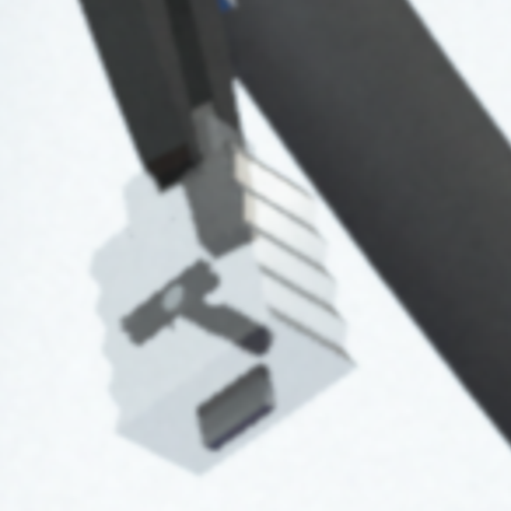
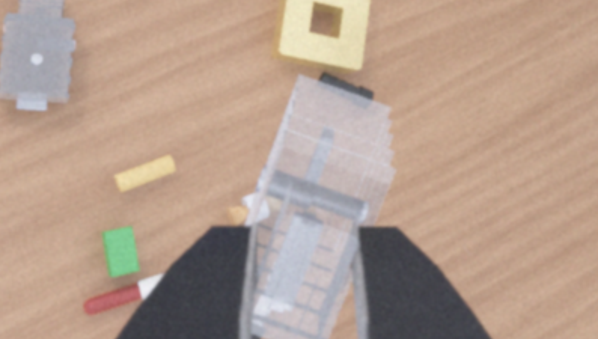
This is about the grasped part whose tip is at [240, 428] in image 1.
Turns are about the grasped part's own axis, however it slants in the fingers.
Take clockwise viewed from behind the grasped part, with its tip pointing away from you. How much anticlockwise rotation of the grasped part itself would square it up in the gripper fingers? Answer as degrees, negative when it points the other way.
19
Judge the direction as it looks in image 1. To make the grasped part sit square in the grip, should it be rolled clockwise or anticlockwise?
Clockwise
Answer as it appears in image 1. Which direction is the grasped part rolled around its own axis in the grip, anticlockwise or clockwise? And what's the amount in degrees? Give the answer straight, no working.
Anticlockwise, 19 degrees
